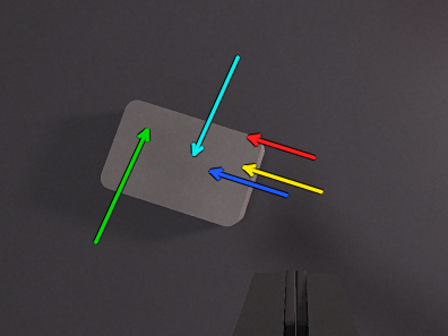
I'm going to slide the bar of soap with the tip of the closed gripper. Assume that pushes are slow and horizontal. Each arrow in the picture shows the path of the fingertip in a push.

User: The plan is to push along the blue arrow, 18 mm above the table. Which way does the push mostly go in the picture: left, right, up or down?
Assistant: left

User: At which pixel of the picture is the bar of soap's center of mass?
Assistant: (186, 163)

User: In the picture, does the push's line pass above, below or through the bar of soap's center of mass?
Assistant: Through it

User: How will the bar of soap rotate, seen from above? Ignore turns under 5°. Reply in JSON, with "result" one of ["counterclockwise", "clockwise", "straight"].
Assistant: {"result": "straight"}
